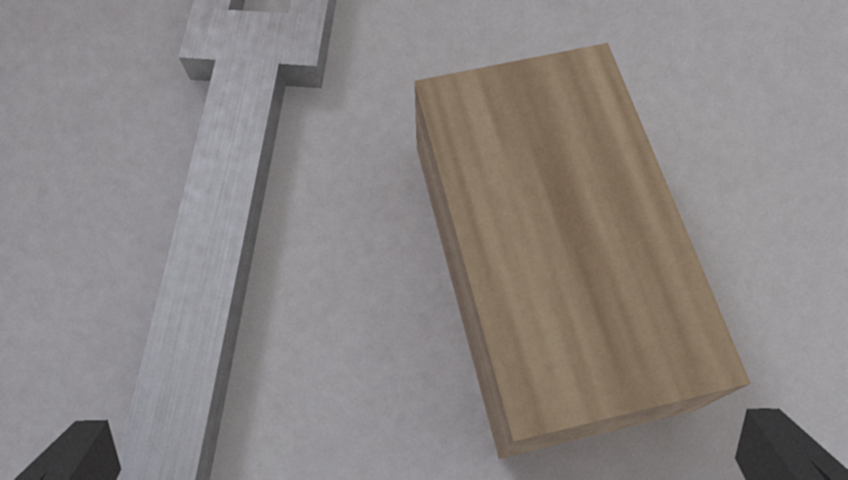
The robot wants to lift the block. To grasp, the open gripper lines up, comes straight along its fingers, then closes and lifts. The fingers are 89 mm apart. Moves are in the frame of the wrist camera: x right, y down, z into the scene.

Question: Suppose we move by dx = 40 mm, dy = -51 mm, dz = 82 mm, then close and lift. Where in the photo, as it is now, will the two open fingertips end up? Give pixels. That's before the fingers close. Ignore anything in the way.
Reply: [410, 156] and [753, 149]

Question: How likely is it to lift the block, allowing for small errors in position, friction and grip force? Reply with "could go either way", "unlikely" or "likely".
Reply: likely

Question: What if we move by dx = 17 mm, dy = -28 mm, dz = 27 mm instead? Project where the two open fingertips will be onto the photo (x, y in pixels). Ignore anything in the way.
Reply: [274, 245] and [765, 236]

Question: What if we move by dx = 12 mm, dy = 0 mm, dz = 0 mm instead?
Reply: [198, 444] and [824, 433]

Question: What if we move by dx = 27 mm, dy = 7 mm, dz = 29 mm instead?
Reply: [332, 434] and [816, 425]
